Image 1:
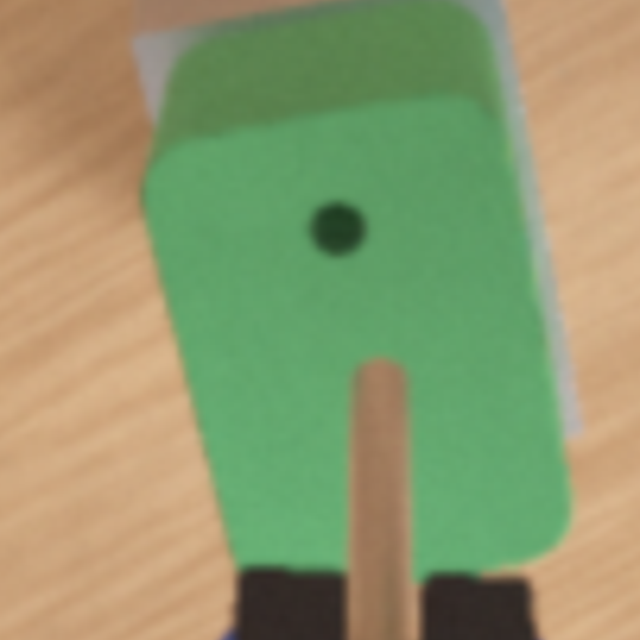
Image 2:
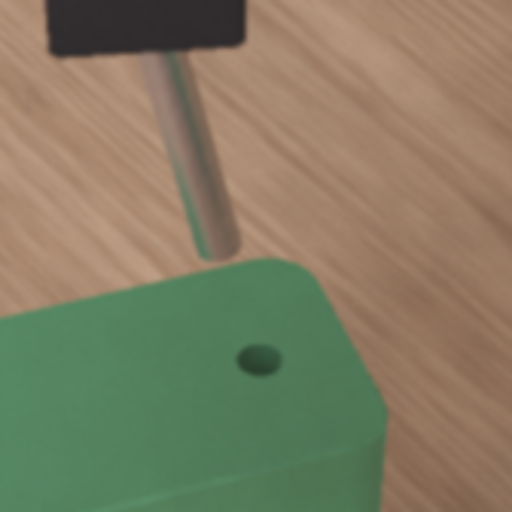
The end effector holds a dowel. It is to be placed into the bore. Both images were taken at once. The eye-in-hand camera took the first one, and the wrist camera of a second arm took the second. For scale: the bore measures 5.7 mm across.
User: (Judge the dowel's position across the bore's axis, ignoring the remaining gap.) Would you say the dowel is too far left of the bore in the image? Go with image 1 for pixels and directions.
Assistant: No
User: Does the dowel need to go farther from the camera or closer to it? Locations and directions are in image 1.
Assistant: Closer to the camera, by 5.4 mm.
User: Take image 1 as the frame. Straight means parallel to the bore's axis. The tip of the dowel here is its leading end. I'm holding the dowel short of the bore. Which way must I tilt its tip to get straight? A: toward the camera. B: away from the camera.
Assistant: B
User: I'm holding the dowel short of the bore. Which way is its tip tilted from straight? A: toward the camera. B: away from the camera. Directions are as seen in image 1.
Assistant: A
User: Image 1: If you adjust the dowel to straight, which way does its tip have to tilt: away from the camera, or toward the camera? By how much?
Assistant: Away from the camera, 12 degrees
